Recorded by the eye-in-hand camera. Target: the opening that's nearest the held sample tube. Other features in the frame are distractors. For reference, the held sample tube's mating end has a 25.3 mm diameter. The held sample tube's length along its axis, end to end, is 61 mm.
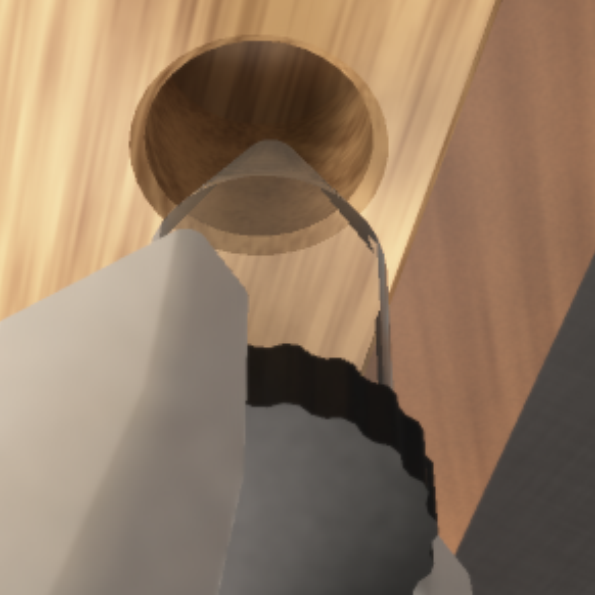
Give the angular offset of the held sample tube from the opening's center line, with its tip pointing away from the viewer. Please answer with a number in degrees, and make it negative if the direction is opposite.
2
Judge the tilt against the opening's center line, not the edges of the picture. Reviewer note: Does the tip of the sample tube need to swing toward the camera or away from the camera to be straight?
The tip needs to swing 2° toward the camera.
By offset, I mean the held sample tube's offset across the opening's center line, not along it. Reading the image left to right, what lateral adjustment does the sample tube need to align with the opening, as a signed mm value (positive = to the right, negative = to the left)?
-1 mm
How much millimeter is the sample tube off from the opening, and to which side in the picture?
1 mm to the right
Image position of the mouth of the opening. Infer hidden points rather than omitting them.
(258, 151)
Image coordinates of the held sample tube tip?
(270, 163)
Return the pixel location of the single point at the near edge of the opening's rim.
(259, 48)
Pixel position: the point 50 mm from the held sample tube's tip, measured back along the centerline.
(258, 454)
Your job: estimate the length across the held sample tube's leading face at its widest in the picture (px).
55 px
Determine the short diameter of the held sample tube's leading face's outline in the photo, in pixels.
47 px
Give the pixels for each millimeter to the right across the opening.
8.6
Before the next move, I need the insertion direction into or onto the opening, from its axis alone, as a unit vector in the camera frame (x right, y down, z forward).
[0.01, -0.68, 0.73]
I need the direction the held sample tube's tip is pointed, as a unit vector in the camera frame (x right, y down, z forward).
[0.03, -0.66, 0.75]
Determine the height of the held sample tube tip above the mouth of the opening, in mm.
2 mm
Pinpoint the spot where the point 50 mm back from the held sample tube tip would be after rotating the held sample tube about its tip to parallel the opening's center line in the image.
(269, 467)
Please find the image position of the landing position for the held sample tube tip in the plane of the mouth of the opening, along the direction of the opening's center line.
(270, 152)
